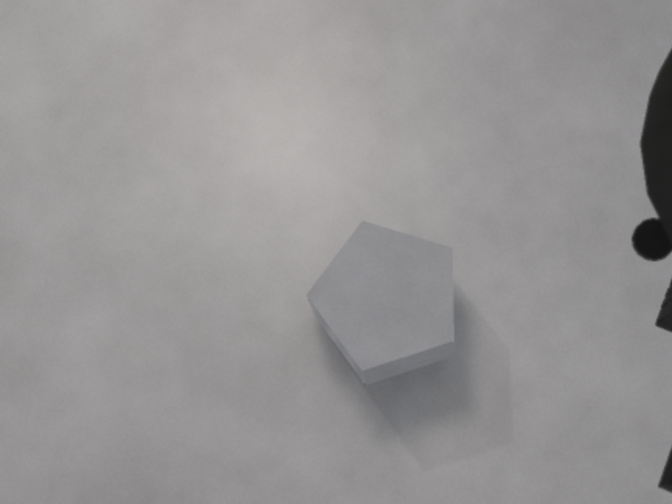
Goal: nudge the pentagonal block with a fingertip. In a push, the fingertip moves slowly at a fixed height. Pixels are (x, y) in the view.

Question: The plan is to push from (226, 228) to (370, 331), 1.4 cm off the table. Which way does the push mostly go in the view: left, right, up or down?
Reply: right

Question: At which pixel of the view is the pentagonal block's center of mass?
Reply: (388, 304)

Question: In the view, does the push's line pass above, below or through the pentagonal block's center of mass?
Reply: Below it

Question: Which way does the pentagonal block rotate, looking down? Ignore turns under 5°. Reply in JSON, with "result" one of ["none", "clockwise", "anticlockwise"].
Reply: {"result": "anticlockwise"}
